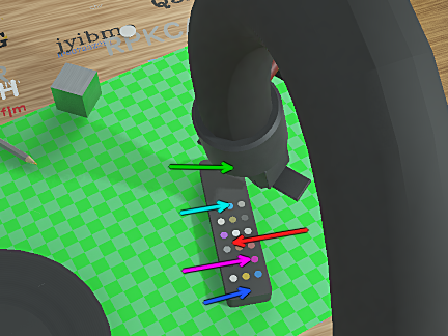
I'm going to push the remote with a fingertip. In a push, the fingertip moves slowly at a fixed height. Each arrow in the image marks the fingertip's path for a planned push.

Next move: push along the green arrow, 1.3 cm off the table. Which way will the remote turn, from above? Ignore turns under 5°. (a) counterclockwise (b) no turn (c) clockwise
c
